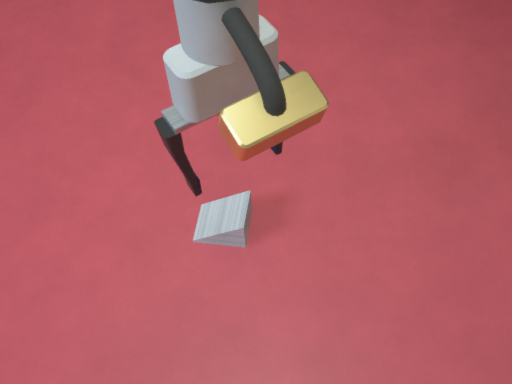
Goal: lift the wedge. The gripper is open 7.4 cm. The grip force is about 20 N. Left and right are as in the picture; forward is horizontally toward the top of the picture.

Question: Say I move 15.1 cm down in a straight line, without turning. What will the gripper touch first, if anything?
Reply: The table
